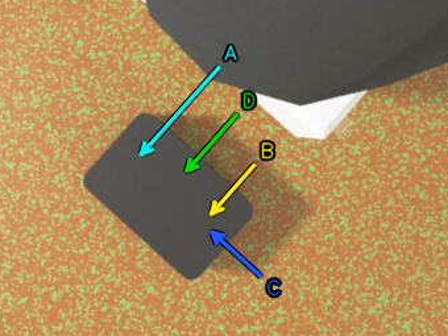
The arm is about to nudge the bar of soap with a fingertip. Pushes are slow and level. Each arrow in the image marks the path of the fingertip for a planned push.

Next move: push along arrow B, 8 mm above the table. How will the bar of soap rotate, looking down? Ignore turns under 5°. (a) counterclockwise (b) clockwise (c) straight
b
